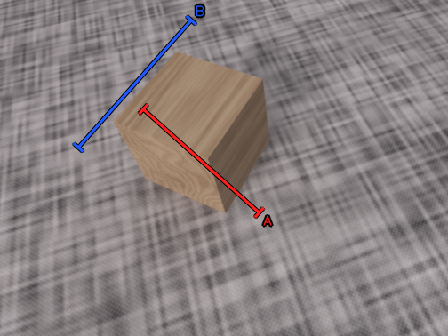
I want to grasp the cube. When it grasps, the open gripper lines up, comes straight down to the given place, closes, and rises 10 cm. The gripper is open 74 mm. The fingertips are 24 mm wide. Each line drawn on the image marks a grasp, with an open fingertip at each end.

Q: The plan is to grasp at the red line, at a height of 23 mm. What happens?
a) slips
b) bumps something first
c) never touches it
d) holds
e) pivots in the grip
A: d
